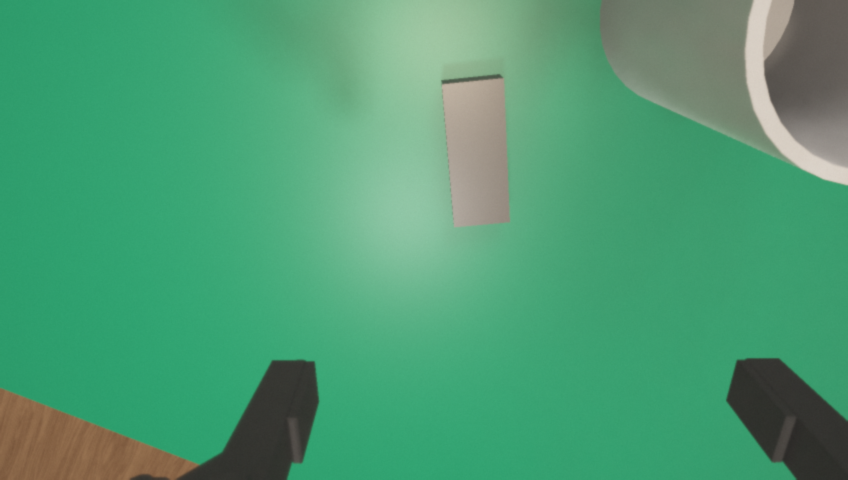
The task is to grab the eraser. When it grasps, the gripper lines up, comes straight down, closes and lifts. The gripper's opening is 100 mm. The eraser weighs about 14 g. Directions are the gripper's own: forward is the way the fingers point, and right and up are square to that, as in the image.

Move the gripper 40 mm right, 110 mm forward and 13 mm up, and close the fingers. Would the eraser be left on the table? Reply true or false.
true

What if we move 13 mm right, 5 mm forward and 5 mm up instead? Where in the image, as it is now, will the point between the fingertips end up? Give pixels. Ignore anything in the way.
(573, 349)

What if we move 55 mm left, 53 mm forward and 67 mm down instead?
(346, 435)
